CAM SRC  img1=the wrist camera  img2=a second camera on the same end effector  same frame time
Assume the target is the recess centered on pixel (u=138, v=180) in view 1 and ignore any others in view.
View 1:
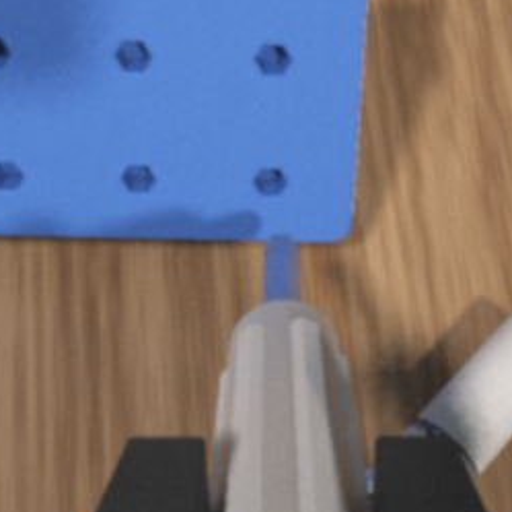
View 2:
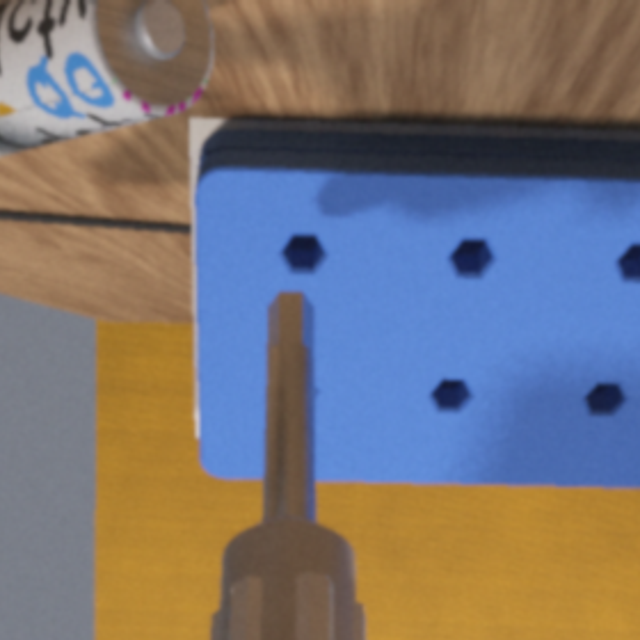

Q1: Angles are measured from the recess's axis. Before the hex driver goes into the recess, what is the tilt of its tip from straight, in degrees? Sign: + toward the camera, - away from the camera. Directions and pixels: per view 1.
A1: -11°
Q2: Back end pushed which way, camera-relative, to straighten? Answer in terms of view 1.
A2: Away from the camera.
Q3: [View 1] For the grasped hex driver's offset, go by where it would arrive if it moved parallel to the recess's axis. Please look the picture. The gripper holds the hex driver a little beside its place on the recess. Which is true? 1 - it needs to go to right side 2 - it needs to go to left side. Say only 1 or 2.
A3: 2
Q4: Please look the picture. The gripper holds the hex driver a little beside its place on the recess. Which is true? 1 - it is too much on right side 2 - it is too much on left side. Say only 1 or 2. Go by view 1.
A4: 1
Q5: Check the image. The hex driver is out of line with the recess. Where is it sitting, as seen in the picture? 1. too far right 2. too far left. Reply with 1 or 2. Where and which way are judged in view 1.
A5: 1
